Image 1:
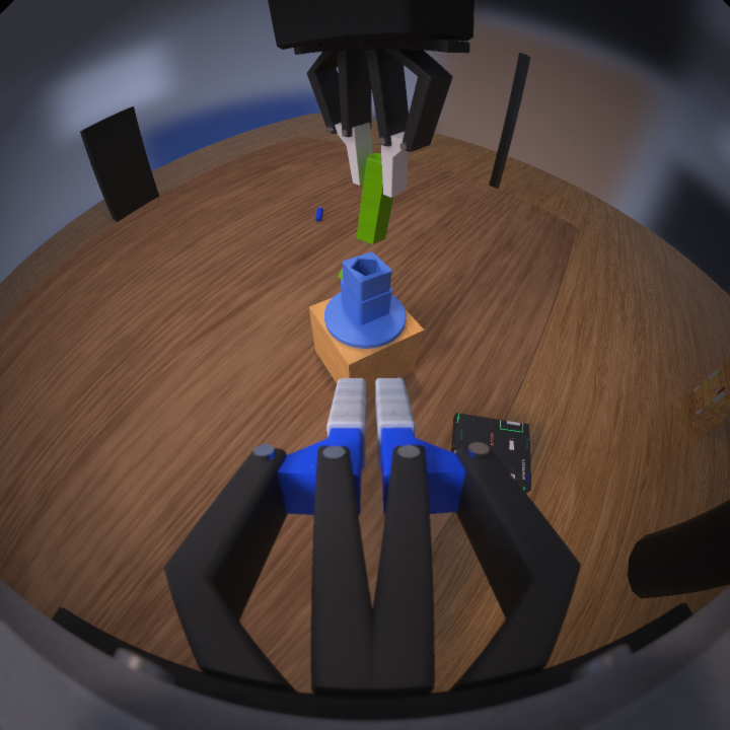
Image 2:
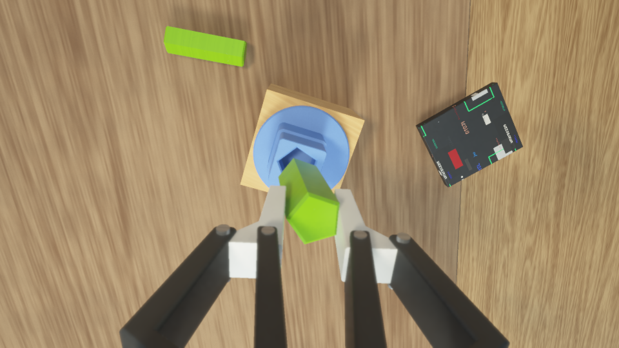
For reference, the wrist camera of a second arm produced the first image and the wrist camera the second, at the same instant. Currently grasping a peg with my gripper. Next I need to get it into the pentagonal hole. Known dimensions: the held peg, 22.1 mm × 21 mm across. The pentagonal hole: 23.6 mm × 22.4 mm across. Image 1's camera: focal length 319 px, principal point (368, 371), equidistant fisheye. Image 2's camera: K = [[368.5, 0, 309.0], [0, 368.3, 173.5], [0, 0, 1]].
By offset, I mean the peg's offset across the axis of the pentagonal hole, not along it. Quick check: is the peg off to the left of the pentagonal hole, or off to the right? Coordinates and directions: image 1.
It's off to the right.
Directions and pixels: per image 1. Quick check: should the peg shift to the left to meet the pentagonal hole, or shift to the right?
It should shift to the left.
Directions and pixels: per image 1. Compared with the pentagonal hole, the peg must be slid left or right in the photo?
Left
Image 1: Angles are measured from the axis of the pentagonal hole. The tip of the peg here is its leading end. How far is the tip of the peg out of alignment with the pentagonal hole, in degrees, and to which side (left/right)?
5 degrees, left
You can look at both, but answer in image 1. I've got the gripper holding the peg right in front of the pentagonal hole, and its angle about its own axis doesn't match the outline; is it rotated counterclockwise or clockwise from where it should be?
It's rotated 14° counterclockwise from where it should be.
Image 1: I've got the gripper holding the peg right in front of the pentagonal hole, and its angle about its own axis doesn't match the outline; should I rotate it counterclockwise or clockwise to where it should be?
Rotate it 14° clockwise.
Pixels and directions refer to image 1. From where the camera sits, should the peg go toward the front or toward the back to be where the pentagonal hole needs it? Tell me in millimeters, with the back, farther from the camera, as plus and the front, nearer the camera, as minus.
-1.3 mm
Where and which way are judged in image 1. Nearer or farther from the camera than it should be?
farther
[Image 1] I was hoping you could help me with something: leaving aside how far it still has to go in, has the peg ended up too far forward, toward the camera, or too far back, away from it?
back
